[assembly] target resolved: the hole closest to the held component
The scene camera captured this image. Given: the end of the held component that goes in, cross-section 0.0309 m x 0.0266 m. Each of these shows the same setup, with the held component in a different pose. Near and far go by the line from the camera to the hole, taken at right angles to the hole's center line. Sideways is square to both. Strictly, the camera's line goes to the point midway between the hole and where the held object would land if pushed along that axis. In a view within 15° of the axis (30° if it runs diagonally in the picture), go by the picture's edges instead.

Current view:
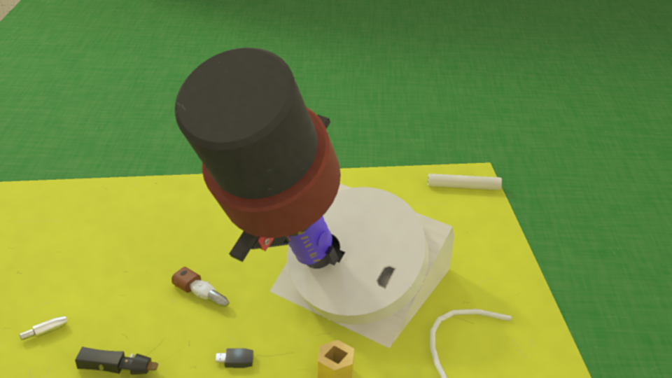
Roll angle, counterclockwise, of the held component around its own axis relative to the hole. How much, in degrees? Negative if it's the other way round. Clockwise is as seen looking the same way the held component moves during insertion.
0
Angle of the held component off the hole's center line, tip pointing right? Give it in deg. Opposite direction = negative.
-1
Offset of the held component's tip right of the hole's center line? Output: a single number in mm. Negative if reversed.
-5.0
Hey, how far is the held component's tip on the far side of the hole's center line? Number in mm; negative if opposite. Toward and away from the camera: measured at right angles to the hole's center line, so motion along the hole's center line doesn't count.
-3.7
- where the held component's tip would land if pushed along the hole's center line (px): x=319, y=255
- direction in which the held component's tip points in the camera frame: [0.20, 0.49, 0.85]
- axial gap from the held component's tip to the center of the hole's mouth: 1.7 mm

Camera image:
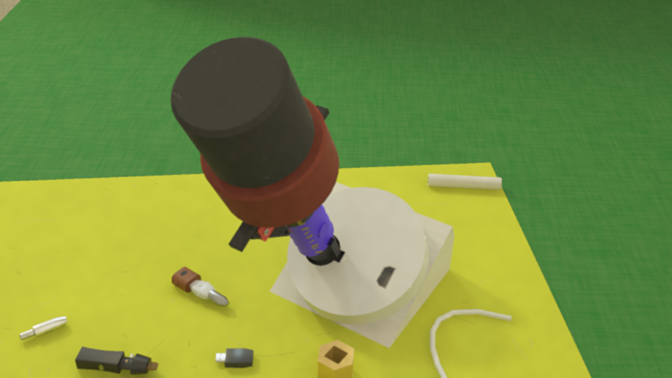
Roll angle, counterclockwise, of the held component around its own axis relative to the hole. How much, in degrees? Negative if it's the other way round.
0
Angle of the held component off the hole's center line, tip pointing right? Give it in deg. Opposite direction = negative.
0
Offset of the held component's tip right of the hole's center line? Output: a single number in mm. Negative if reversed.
0.0
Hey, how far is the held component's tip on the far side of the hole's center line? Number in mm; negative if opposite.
0.0
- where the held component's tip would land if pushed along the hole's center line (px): x=322, y=248
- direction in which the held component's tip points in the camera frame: [0.23, 0.49, 0.84]
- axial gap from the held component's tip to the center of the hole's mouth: 4.3 mm
